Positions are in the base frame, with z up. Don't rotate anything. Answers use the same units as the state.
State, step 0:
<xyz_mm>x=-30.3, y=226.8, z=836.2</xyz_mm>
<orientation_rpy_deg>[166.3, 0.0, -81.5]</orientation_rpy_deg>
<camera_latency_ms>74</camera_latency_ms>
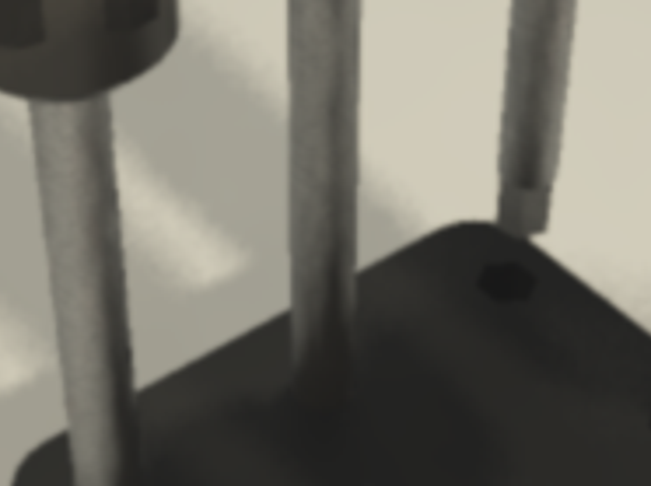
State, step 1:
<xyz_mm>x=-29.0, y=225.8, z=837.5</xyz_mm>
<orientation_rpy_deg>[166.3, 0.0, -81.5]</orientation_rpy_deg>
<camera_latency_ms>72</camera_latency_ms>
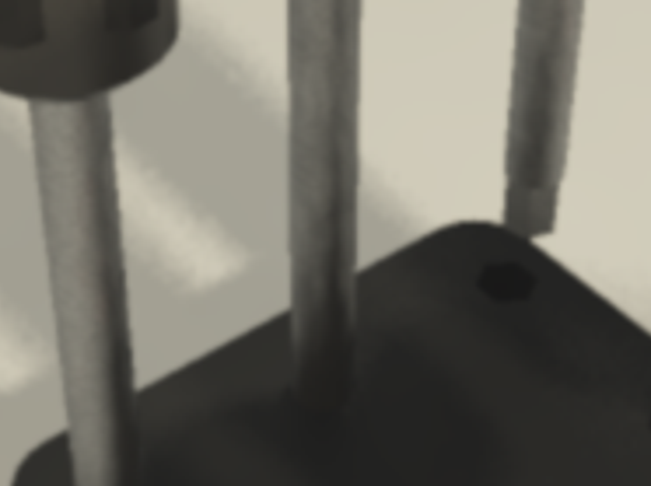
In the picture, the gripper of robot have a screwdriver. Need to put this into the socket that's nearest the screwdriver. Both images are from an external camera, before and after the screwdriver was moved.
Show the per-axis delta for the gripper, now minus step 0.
x=1.3, y=-1.0, z=1.3
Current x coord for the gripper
-29.0
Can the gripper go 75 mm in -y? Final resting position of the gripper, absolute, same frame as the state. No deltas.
x=-29.0, y=150.8, z=837.5
